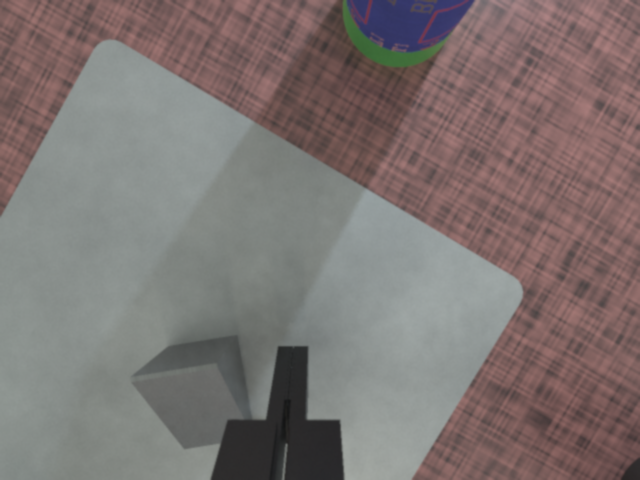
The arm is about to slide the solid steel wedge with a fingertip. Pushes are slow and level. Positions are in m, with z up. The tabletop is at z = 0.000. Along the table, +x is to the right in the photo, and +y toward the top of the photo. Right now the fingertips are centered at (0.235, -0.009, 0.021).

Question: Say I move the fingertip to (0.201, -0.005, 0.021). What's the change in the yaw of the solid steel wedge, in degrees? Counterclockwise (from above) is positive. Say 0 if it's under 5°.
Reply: 14

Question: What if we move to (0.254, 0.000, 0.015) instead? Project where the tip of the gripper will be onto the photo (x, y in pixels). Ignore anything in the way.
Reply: (335, 341)

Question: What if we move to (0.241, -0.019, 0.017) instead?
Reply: (308, 386)
